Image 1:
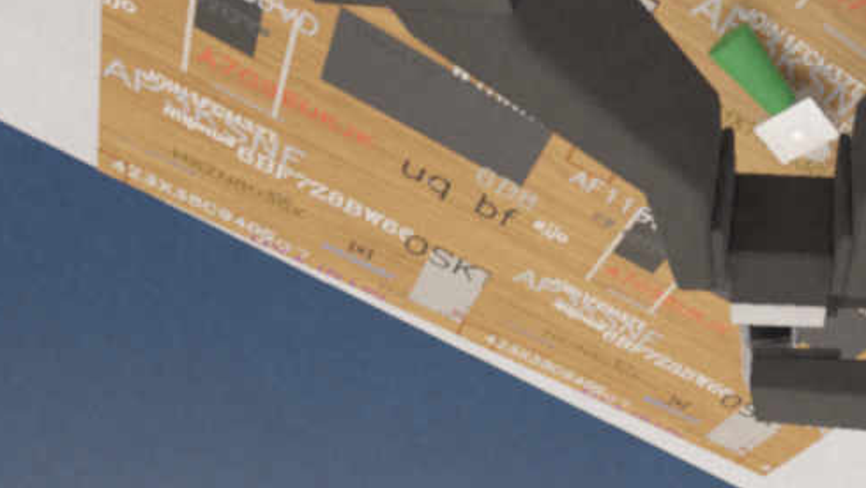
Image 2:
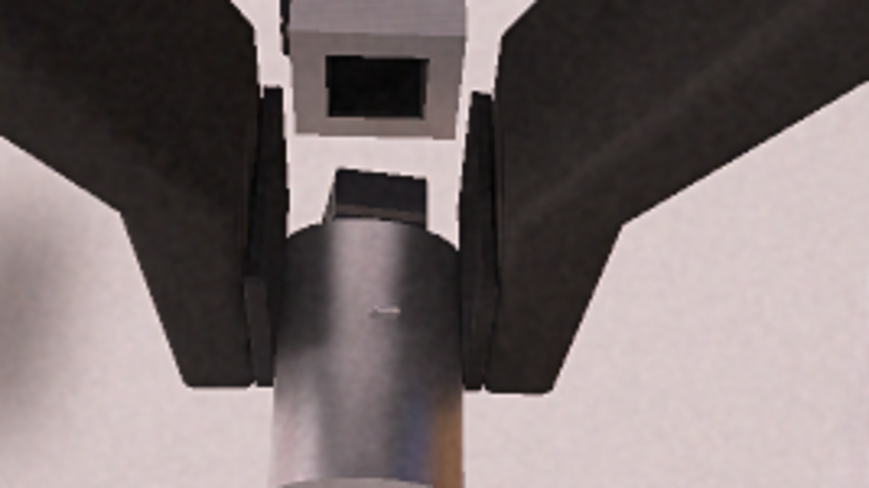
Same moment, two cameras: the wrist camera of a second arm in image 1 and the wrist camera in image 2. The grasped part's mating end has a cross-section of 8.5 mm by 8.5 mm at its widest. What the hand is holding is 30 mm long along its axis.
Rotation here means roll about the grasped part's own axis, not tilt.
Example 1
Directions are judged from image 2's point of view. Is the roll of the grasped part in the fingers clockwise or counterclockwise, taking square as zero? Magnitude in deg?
10° clockwise
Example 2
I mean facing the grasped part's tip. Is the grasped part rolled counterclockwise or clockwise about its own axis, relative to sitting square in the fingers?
Counterclockwise
